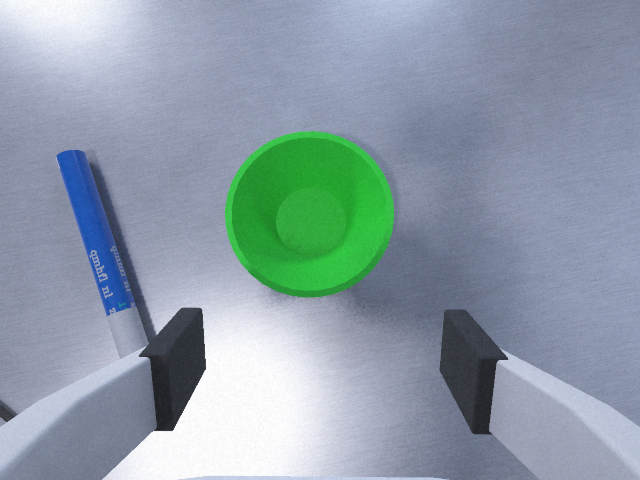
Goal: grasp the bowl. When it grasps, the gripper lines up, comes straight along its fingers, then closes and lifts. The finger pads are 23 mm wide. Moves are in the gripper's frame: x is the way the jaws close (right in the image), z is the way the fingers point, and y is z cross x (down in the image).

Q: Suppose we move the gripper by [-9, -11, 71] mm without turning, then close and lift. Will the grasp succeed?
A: Yes

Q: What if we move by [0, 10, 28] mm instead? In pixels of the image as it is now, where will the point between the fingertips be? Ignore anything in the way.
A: [322, 331]

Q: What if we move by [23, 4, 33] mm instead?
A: [372, 314]

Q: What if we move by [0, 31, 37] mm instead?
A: [322, 363]

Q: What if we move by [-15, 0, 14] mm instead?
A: [286, 324]

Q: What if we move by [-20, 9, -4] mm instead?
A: [270, 365]

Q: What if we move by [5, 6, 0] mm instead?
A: [335, 354]

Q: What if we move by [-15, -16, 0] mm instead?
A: [282, 300]

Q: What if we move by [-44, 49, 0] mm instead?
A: [213, 448]
